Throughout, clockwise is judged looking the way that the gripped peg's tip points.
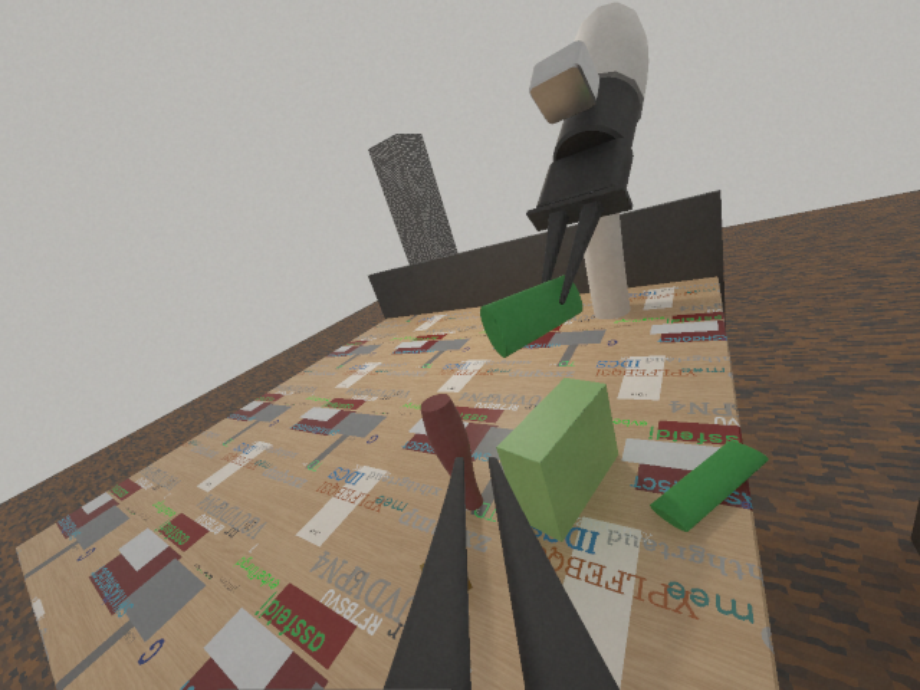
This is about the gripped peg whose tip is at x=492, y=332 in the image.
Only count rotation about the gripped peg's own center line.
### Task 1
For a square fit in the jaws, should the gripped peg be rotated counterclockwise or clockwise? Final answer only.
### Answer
Counterclockwise
